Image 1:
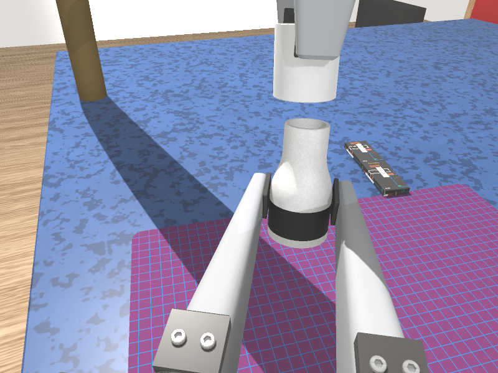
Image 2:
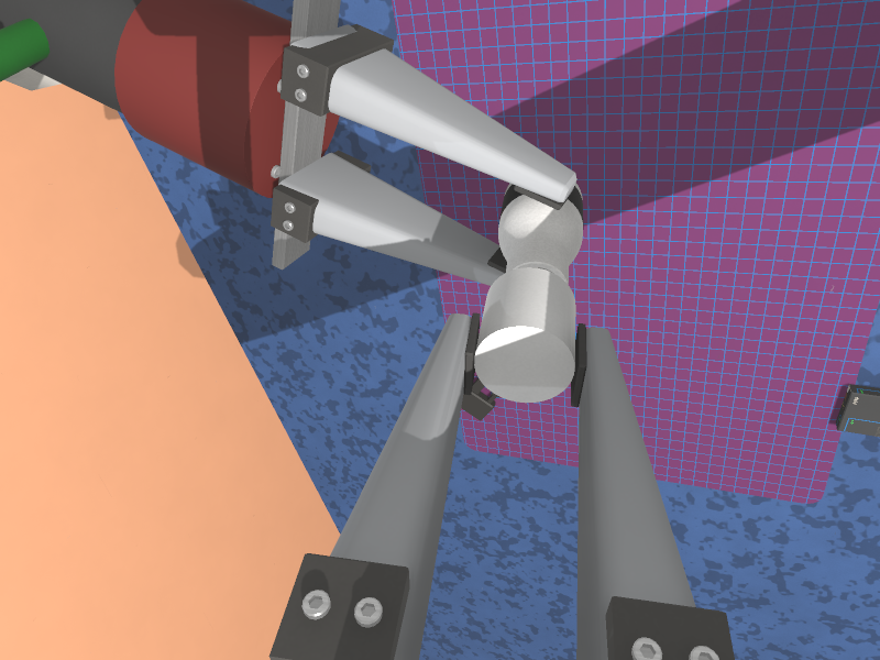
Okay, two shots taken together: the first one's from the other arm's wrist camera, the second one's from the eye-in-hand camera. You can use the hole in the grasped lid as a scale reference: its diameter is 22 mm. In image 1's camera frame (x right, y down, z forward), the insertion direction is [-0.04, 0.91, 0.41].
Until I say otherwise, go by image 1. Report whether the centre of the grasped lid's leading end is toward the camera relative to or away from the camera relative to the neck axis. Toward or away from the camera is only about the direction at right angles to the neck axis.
toward
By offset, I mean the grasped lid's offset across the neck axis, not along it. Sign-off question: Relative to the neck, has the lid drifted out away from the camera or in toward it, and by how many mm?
In toward the camera, 1.9 mm
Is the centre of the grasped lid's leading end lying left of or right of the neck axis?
left
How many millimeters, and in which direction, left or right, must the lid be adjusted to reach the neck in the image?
2.5 mm, right
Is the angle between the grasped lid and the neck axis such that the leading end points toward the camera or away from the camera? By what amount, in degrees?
away, 1 degree
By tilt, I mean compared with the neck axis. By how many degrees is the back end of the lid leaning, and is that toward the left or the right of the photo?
2°, toward the left.
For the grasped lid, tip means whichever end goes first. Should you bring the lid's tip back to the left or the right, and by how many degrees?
The left, 2°
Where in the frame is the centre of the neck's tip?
[307, 123]
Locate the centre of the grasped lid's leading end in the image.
[304, 96]
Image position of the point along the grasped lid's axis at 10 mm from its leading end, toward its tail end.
[305, 71]
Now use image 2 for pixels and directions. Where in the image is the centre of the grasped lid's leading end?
[530, 304]
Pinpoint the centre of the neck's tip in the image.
[535, 289]
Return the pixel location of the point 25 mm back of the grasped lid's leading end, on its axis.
[524, 358]
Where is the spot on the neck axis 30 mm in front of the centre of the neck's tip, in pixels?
[530, 352]
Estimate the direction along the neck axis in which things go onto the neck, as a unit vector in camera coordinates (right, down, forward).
[0.14, -0.62, 0.77]
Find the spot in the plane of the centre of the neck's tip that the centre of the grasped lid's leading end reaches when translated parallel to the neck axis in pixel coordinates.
[532, 281]
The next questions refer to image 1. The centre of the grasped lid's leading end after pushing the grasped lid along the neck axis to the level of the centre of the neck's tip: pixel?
[301, 124]
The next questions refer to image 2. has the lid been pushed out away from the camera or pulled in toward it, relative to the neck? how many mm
pulled in toward the camera, 2.9 mm
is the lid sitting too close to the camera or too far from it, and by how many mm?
too close to the camera, 2.9 mm
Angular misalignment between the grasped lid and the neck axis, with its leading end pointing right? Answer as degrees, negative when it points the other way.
1
